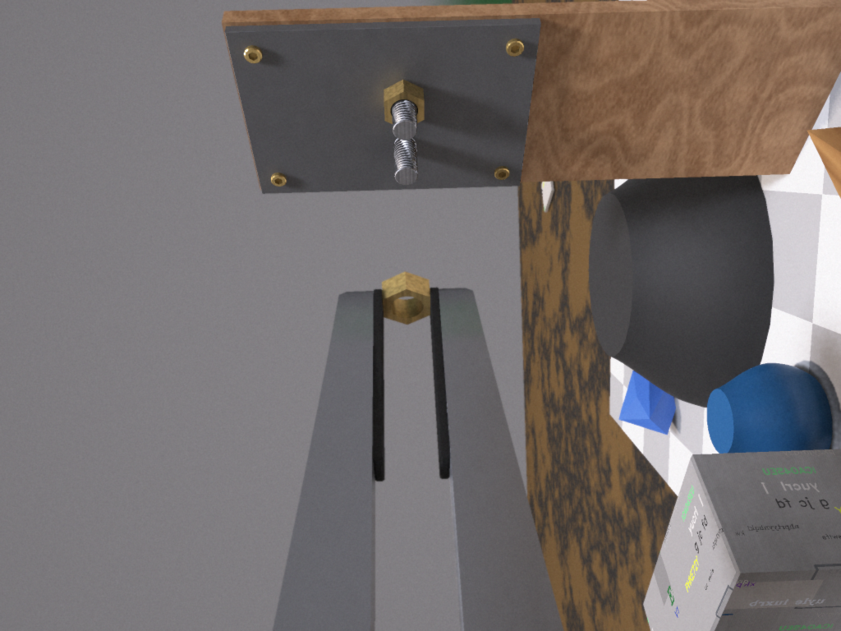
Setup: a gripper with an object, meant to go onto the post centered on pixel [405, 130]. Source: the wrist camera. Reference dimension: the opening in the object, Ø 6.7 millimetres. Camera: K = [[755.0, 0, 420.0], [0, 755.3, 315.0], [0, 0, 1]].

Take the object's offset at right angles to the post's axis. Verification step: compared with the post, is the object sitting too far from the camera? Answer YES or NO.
YES

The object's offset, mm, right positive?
-1.1 mm

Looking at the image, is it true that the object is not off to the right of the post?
Yes
